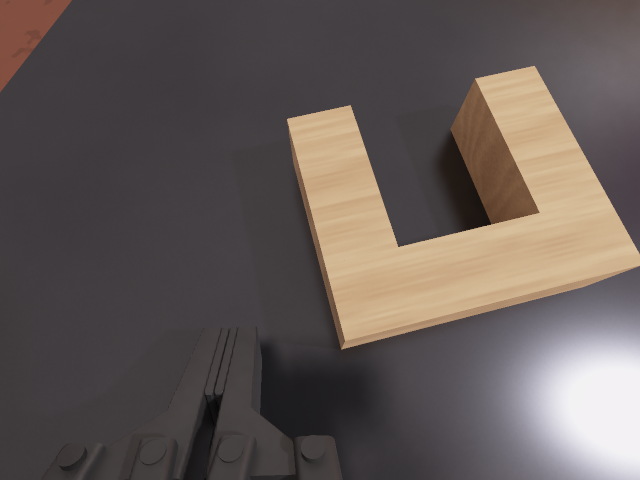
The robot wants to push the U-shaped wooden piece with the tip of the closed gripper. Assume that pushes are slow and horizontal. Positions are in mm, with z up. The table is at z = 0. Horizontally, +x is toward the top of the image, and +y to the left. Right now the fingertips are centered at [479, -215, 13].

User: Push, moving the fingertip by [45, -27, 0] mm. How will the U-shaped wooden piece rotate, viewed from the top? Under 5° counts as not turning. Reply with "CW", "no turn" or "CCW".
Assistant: CW

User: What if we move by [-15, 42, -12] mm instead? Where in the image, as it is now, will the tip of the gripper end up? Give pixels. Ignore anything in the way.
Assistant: [93, 402]
